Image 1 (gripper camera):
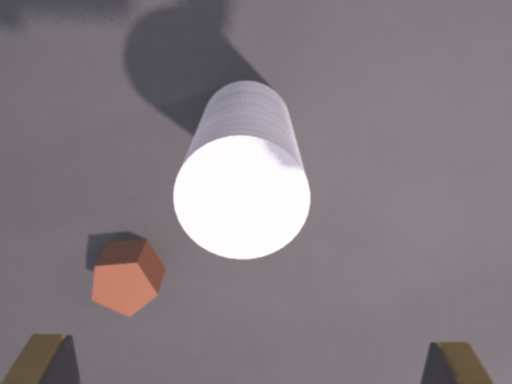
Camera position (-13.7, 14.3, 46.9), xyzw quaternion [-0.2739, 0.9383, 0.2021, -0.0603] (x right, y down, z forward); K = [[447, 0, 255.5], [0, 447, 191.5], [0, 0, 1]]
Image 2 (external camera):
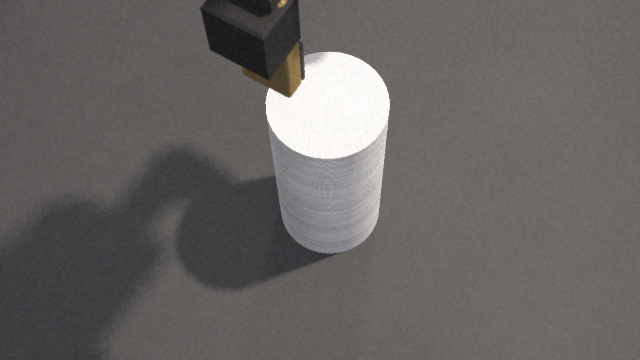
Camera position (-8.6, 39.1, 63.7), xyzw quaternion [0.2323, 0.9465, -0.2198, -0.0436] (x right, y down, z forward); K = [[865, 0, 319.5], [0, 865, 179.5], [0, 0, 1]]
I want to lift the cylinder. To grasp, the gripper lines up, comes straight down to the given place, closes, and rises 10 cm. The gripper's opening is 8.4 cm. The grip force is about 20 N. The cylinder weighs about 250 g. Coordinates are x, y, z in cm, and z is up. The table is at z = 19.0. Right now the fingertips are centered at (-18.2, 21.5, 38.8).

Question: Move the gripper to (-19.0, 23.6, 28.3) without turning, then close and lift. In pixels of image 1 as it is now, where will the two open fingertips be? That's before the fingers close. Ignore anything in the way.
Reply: (156, 232) and (332, 236)

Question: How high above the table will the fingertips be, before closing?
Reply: 9.3 cm

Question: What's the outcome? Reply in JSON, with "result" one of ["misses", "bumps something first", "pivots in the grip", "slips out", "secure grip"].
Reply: {"result": "slips out"}

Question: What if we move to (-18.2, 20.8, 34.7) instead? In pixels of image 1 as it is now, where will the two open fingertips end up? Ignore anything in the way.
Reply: (132, 254) and (394, 260)

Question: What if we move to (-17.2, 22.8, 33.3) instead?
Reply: (93, 261) and (326, 266)
